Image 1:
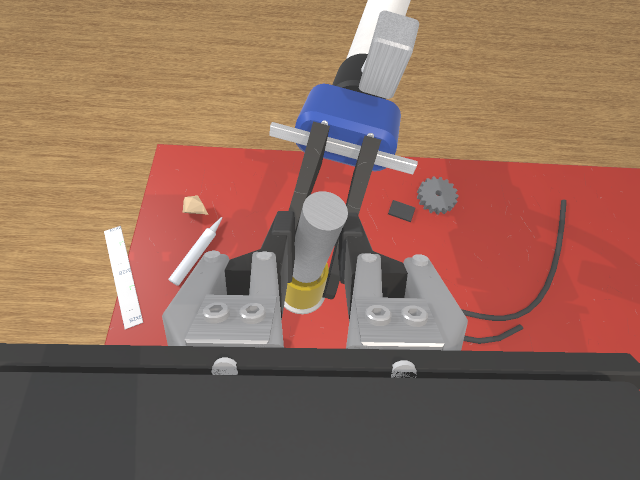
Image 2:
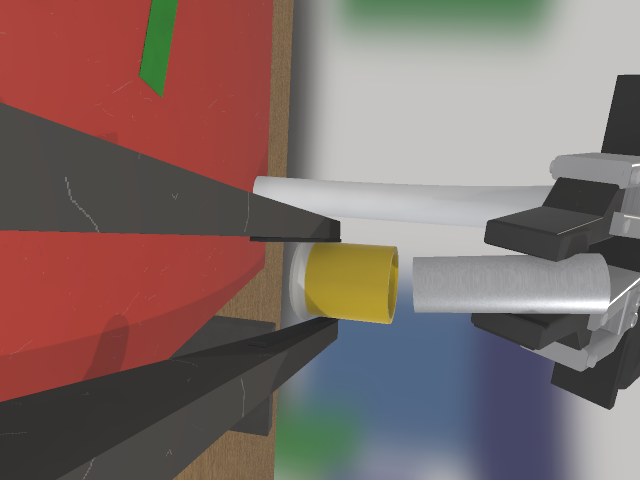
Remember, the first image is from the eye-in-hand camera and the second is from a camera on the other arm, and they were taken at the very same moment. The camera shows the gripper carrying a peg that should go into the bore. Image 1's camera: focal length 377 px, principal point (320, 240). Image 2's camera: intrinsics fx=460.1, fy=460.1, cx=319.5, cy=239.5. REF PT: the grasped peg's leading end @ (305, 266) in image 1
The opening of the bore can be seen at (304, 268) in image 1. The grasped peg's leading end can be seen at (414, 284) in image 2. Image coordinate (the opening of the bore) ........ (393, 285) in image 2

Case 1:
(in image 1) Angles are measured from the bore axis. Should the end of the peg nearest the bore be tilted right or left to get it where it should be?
right
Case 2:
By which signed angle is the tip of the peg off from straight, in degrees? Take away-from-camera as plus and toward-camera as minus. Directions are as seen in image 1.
+3°
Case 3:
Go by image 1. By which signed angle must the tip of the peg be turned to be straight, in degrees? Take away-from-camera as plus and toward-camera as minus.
-3°
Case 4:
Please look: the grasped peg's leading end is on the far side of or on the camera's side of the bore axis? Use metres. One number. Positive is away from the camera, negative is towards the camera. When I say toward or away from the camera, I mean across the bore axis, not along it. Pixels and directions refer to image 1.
-0.0018
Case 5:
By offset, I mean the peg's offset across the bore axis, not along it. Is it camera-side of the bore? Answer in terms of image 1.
Yes.
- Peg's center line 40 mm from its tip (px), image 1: (321, 222)
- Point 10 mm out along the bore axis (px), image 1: (306, 258)
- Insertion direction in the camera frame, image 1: [-0.10, 0.52, 0.85]
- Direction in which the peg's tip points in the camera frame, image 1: [-0.18, 0.47, 0.87]
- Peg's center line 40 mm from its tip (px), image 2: (564, 283)
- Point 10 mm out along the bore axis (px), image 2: (428, 288)
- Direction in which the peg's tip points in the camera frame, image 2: [-0.97, 0.03, 0.25]
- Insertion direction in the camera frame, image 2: [-0.96, -0.06, 0.29]
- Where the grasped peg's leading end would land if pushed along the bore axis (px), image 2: (394, 282)
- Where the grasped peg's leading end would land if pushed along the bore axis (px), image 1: (304, 272)
